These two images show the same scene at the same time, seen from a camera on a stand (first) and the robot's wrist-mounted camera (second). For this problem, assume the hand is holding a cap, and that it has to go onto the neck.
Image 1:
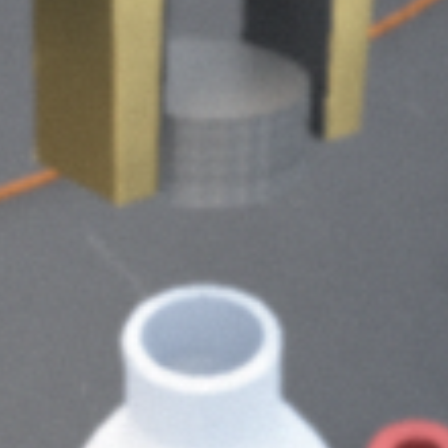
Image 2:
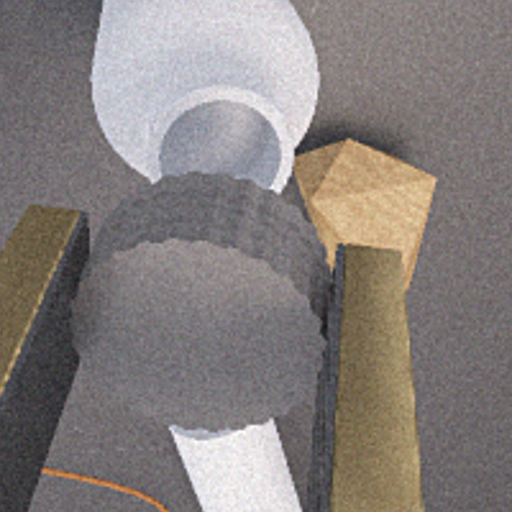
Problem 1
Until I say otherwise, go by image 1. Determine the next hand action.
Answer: Tilt the cap's rear end 3 deg left and 15 deg towards the camera, pivoting on its leading end. Move the cap 4.8 mm towards the camera. Then slide it straight on.
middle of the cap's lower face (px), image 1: (198, 164)
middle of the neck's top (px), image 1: (202, 335)
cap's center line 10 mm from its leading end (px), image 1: (201, 97)
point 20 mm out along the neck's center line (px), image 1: (200, 227)
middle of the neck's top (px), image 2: (220, 157)
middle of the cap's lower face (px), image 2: (211, 272)
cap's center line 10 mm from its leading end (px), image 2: (198, 327)
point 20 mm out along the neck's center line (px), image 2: (232, 219)
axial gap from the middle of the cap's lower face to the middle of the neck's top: 27.4 mm
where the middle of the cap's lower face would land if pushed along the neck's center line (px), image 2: (198, 180)
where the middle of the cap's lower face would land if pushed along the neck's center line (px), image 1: (201, 313)
